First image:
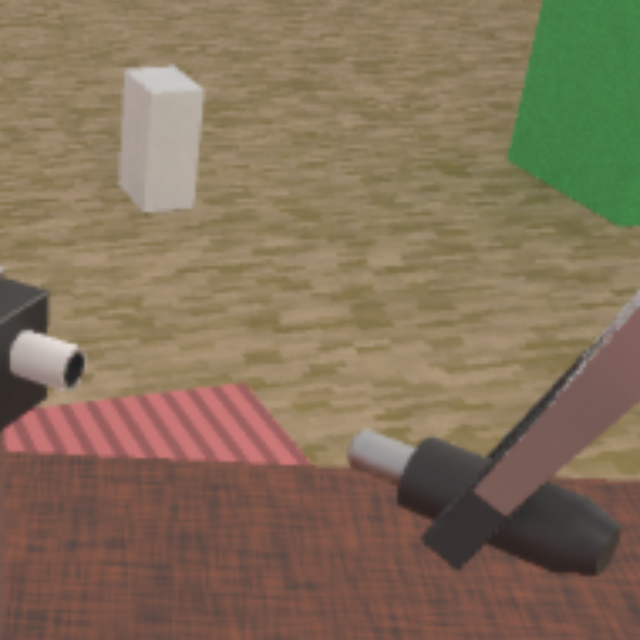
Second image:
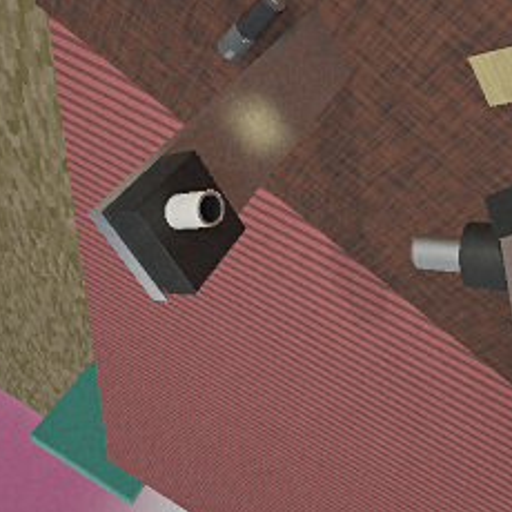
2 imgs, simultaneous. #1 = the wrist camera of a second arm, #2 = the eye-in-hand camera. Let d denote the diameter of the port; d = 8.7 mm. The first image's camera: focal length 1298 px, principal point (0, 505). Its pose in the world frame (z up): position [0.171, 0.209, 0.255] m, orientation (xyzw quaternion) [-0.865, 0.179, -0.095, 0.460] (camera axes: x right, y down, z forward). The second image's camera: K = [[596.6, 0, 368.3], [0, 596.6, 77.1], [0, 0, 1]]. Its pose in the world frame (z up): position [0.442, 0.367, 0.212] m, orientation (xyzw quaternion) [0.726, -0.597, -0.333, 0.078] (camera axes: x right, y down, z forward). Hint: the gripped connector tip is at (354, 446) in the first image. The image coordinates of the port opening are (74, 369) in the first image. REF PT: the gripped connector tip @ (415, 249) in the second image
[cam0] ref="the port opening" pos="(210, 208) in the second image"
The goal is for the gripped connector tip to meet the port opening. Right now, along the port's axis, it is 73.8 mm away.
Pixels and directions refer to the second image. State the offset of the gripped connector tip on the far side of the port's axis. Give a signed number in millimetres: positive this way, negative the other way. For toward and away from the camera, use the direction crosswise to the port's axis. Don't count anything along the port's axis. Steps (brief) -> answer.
The second image: tip at (415, 249), port at (210, 208)
The first image: tip at (354, 446), port at (74, 369)
Let g be the gap along the axis, d the offset away from the second image's camera, and s the offset downward in the second image
s ≈ 14.6 mm
In the second image it looks 47.2 mm out along the axis: 0.65 g + 0.75 d - 0.04 s = 47.2
In the first image it looks 58.7 mm out along the axis: 0.88 g - 0.07 d - 0.46 s = 58.7
Solving: g = 74.3 mm, d = -0.7 mm
=> -0.7
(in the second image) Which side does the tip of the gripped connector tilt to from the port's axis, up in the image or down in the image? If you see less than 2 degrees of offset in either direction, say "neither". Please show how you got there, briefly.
Tip at (415, 249)
10 mm back along its center line: (454, 253)
If it were straight, that would be at (452, 248)
The difference has a component of 4.9 px down in the image
At about 4.48 px/mm, that's 4.9 / 4.48 = 1.1 mm
Its rear end leans asin(1.1 / 10) = 6° that way, so its tip points up in the image
=> Up
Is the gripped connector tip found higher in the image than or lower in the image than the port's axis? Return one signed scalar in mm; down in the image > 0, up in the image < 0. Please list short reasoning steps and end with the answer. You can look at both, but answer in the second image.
Tip at (415, 249), port at (210, 208)
Gap along the axis ≈ 73.8 mm
Pushed straight in, it lands at (208, 256)
Its miss has a component of 48.3 px down in the image
Scale that way ≈ 3.3 px/mm
Offset = 48.3 / 3.3 = 14.6 mm
=> 14.6
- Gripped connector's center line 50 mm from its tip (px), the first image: (598, 547)
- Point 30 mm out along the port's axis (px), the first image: (184, 406)
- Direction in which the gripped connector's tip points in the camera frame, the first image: [-0.72, -0.39, 0.57]
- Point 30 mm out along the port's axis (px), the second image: (281, 201)
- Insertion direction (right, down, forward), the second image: [-0.82, 0.19, 0.54]
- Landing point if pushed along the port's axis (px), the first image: (50, 348)
